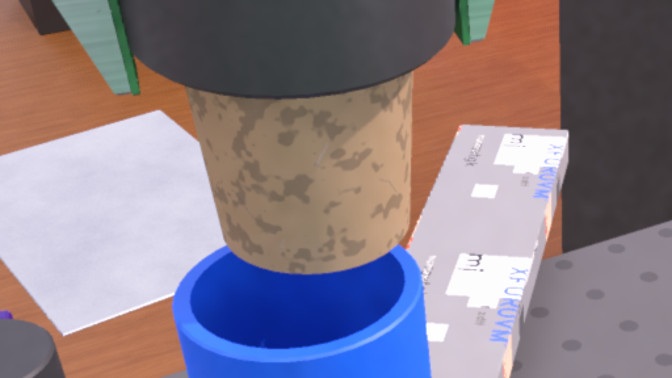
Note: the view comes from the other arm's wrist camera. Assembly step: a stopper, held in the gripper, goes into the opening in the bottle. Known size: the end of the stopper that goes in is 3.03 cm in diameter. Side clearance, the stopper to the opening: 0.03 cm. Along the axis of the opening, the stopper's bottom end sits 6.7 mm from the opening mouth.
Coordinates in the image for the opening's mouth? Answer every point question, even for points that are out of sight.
(298, 286)
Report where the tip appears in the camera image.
(316, 222)
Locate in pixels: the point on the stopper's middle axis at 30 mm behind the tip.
(294, 28)
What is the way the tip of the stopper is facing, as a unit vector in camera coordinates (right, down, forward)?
[-0.03, 0.78, 0.63]
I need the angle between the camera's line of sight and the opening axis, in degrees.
58°
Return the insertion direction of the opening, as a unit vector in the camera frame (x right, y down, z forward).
[0.00, 0.79, 0.61]
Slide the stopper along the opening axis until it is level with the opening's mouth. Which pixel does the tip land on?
(322, 260)
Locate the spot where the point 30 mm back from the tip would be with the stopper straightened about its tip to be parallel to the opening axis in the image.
(287, 26)
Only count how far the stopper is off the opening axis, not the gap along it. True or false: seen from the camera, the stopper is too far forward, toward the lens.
False
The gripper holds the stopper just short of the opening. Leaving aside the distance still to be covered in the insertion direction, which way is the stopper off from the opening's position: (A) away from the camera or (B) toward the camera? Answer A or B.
A
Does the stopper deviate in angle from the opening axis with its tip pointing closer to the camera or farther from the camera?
Farther
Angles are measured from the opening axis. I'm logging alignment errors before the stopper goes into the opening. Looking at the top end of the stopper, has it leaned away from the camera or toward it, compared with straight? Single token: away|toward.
toward
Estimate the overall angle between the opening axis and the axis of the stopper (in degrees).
2°
